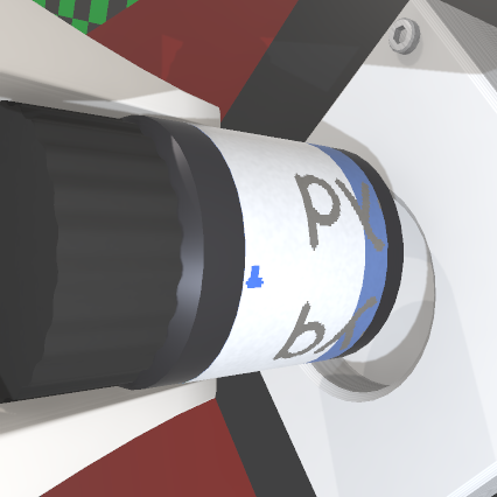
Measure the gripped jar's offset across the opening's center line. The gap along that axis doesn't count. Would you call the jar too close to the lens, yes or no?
Yes
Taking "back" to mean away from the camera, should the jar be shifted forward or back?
back
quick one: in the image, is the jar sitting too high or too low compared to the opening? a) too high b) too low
a
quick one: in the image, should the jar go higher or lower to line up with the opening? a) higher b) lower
b
